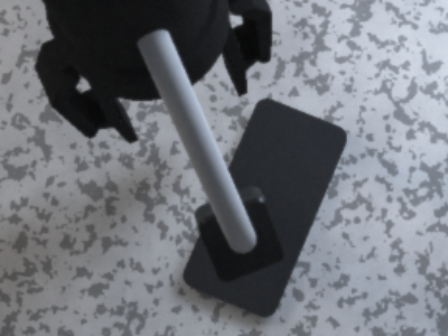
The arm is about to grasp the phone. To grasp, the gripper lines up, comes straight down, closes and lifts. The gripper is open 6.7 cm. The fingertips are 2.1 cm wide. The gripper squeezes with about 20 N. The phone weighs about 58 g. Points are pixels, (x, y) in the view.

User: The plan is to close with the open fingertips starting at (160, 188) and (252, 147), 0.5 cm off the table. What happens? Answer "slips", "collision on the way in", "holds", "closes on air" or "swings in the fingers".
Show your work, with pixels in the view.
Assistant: Way in: a finger hits the phone at (254, 129).
Answer: collision on the way in
